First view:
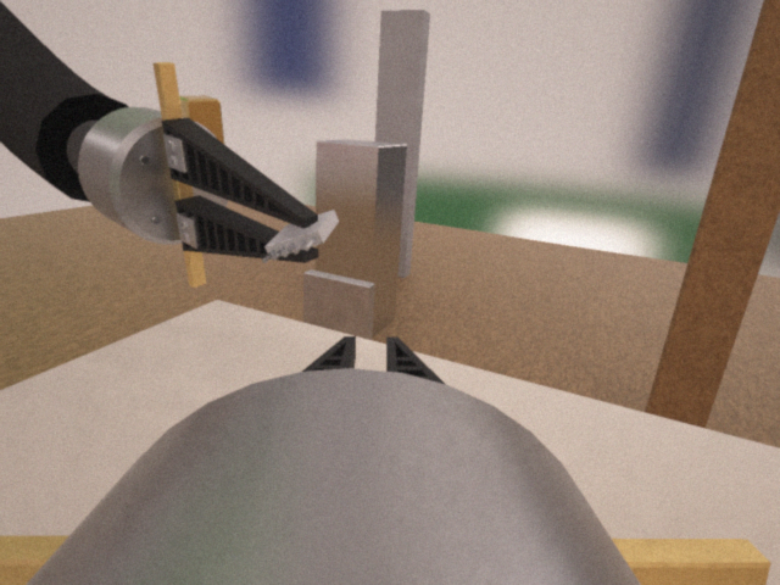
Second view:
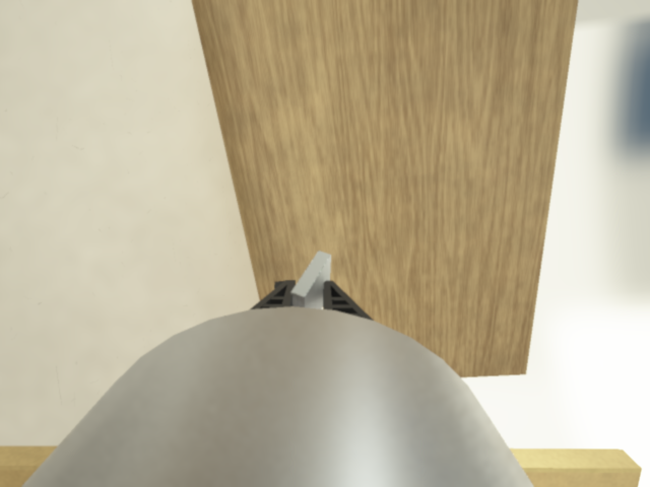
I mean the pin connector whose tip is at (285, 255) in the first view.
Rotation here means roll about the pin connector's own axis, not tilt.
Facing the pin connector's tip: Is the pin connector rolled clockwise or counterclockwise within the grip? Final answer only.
counterclockwise
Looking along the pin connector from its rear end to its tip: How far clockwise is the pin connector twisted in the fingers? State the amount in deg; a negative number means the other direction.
23.9
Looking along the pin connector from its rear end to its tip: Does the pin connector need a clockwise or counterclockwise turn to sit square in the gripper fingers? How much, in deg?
counterclockwise, 23.9°
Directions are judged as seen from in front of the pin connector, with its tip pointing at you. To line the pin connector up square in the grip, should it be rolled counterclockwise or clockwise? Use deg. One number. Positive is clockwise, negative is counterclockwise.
23.9
